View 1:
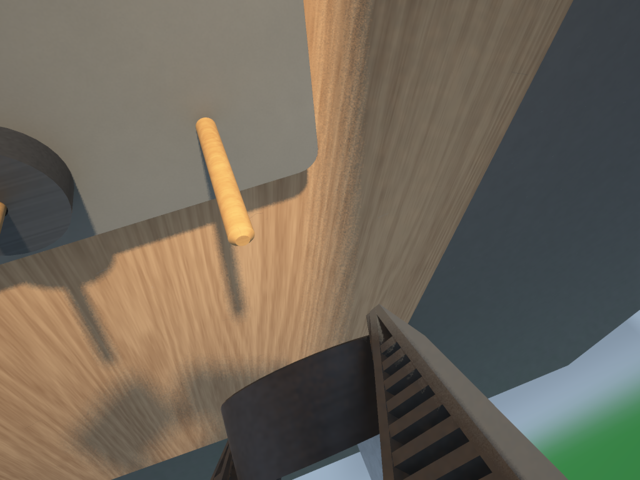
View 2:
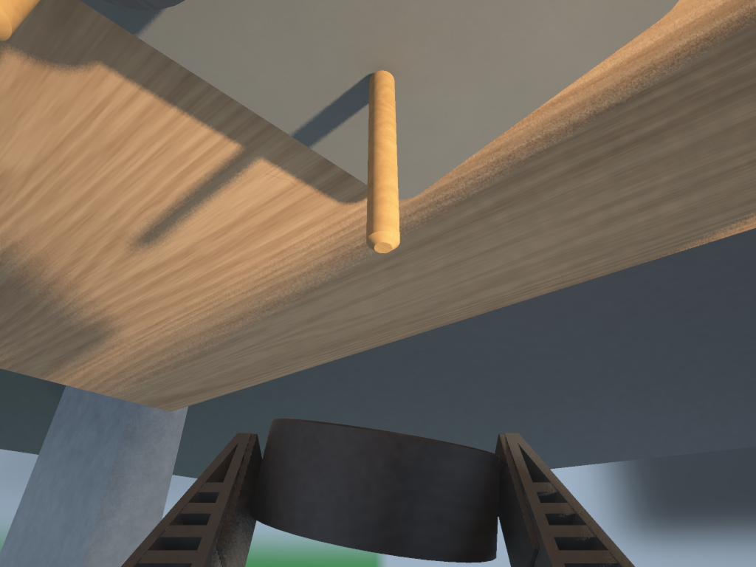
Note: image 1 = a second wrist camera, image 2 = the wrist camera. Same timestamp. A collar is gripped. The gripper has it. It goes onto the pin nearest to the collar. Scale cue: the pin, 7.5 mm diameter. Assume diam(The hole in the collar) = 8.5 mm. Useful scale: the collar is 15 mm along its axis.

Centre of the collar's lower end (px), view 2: (384, 439)
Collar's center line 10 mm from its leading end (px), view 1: (332, 417)

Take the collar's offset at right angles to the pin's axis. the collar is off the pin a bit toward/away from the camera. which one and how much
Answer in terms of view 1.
away, 7 mm

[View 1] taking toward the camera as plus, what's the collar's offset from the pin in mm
-7 mm

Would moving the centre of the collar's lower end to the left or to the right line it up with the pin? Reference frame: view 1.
Left

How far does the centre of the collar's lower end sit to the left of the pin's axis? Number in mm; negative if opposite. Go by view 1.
-6
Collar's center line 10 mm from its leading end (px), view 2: (376, 496)
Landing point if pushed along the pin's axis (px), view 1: (269, 249)
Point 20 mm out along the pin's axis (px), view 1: (261, 299)
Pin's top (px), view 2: (383, 247)
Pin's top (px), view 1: (242, 240)
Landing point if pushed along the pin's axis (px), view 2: (383, 271)

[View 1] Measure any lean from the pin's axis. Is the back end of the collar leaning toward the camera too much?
No
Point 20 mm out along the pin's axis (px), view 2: (383, 329)
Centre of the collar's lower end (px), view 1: (316, 371)

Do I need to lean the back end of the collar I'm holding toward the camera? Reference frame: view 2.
Yes.

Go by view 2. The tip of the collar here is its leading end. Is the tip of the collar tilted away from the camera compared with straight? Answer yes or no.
no
